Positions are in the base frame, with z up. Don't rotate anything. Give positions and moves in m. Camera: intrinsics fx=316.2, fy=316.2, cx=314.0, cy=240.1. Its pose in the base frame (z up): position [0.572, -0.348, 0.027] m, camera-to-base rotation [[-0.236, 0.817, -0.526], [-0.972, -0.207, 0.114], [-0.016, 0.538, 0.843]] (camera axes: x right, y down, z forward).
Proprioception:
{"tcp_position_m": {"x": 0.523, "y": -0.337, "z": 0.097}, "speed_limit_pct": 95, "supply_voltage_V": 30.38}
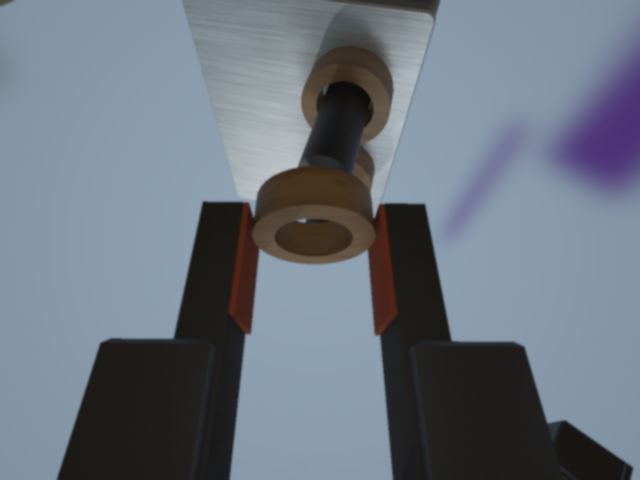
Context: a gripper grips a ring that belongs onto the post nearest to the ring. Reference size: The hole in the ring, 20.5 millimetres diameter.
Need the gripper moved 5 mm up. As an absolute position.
{"x": 0.523, "y": -0.337, "z": 0.102}

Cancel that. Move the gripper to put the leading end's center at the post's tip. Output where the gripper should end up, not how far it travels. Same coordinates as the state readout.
{"x": 0.512, "y": -0.337, "z": 0.097}

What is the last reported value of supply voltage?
30.38 V
